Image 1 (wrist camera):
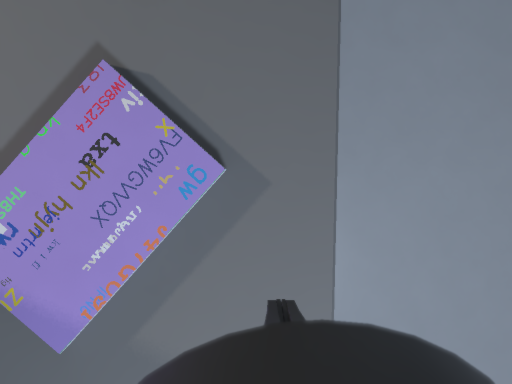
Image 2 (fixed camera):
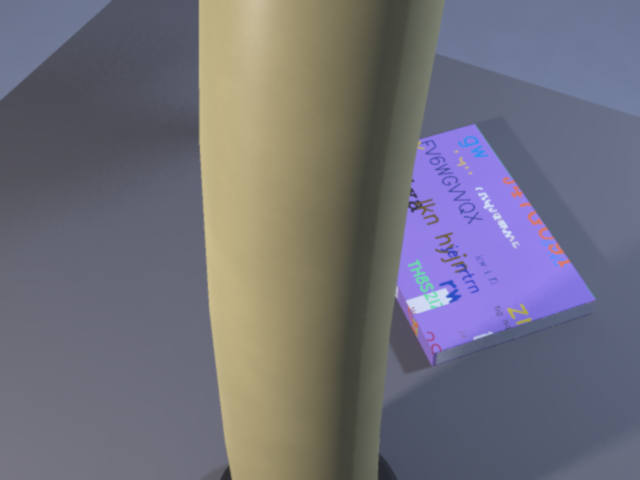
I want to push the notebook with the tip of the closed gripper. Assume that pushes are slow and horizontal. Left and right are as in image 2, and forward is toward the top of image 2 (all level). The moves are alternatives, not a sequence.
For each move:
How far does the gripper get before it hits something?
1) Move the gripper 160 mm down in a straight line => About 140 mm
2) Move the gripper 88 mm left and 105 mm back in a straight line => All the way
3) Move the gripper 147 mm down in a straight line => About 140 mm
